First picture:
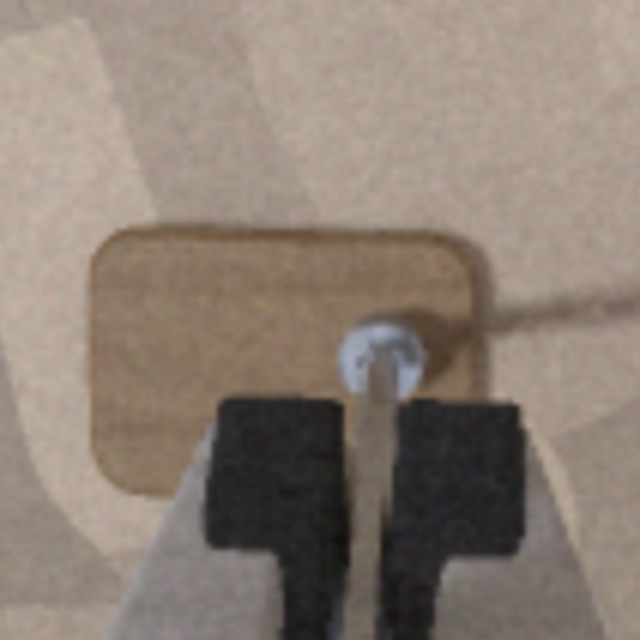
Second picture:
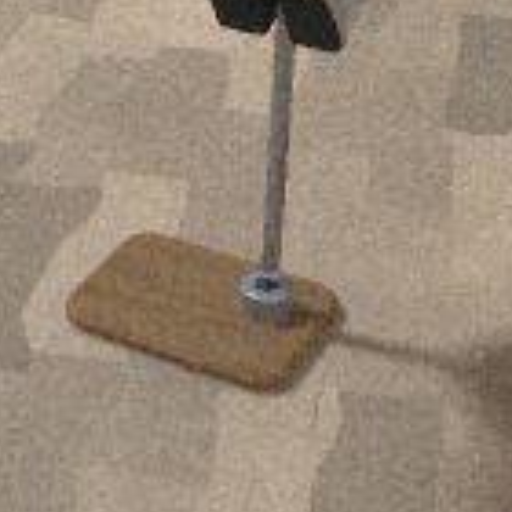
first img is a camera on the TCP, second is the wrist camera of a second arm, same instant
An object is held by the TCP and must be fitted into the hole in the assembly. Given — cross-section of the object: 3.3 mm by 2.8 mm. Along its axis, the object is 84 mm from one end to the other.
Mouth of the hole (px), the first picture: (381, 363)
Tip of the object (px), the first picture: (380, 359)
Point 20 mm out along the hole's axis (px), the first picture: (373, 419)
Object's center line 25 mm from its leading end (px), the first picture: (374, 433)
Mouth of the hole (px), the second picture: (266, 283)
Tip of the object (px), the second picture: (269, 268)
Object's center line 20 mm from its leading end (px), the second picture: (277, 158)
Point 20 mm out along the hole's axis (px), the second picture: (272, 173)
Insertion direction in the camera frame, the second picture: [0.01, 0.86, 0.51]
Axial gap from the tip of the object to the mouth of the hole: 2 mm
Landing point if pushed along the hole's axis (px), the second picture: (269, 280)
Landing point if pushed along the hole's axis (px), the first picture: (381, 354)
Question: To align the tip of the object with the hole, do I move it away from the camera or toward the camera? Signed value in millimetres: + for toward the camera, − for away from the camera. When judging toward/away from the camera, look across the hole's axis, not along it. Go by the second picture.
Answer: 1
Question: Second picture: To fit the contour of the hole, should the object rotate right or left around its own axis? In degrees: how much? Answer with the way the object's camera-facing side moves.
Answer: Hard to tell from this view: probably between 7 degrees left and 35 degrees right. I'd look again from closer, or from another side.
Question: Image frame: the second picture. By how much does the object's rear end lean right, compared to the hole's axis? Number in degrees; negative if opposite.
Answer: 1
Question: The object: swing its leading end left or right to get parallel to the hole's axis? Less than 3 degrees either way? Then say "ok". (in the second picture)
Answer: ok
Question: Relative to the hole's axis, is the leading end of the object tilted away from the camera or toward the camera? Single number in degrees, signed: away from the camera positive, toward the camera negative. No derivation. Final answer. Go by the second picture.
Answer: 1
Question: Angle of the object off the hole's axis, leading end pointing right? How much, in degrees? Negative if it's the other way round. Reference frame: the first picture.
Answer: -1
